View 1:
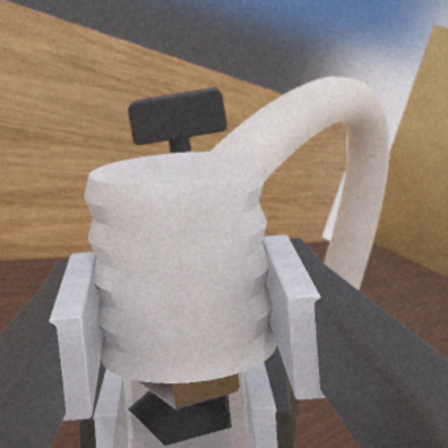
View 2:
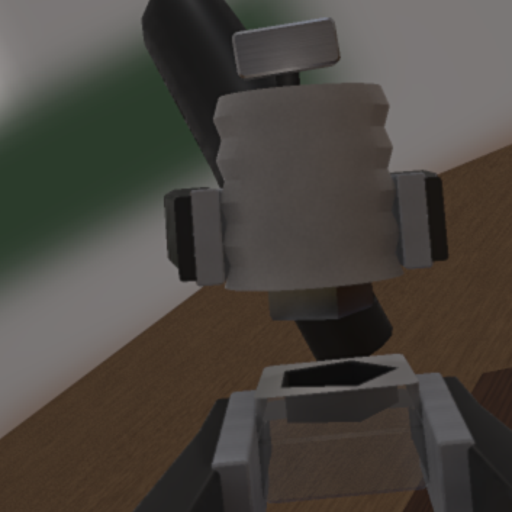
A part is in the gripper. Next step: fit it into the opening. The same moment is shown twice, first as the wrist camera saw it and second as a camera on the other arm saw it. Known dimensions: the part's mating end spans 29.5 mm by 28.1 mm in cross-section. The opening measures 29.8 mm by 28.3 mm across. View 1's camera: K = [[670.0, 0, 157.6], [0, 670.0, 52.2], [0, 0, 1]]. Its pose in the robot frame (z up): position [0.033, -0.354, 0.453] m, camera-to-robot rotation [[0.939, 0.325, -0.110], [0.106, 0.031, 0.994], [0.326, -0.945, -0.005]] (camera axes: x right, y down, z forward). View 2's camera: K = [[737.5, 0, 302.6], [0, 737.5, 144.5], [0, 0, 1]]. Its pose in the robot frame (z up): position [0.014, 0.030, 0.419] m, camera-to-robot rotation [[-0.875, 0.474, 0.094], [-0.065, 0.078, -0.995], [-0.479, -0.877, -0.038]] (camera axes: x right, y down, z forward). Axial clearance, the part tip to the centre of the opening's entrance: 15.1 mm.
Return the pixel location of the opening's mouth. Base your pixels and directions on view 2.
(334, 374)
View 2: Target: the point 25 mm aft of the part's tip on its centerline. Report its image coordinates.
(309, 218)
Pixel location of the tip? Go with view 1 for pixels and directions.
(190, 376)
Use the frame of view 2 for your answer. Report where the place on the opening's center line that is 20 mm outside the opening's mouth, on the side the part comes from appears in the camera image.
(326, 295)
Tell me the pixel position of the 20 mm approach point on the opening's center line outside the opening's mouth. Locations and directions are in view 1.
(178, 343)
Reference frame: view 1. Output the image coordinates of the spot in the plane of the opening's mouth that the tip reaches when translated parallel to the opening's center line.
(194, 426)
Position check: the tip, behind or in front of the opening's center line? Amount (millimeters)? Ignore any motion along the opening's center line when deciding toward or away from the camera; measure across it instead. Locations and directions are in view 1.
9 mm in front
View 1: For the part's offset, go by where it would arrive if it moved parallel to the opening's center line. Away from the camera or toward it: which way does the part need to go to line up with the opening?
away
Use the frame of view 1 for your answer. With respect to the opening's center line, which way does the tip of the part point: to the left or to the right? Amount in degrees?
1.1° right
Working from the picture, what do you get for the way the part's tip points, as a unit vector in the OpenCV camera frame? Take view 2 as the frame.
[0.08, 1.00, -0.05]
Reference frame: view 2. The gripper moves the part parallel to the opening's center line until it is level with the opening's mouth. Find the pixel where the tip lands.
(322, 368)
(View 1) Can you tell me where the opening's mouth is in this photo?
(183, 406)
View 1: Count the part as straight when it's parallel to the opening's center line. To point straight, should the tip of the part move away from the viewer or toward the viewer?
away
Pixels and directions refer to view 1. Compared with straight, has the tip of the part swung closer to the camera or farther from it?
closer
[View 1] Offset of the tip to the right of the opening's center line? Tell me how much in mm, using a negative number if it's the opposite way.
3
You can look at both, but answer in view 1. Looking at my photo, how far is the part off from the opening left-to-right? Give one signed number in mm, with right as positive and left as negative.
+3 mm
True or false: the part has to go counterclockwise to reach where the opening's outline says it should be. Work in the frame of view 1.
False.
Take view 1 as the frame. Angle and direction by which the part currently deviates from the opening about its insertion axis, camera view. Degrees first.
2.3° counterclockwise
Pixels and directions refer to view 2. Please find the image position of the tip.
(317, 311)
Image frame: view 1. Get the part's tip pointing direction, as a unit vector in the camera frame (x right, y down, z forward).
[0.09, 0.99, 0.09]
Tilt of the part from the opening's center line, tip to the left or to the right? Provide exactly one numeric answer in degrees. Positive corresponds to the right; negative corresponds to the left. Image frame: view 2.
-1.2
